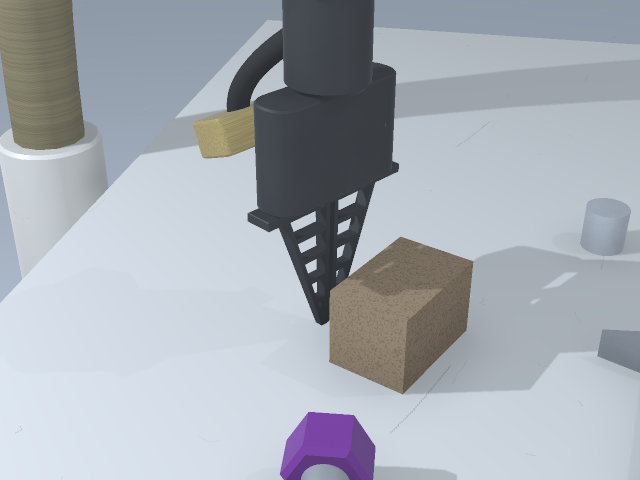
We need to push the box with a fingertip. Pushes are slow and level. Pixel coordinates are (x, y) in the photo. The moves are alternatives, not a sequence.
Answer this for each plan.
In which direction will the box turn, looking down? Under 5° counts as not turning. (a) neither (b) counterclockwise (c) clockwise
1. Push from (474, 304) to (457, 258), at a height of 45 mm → b
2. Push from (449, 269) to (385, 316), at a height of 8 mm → b
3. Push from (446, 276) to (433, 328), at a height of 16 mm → c
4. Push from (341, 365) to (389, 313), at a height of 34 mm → a
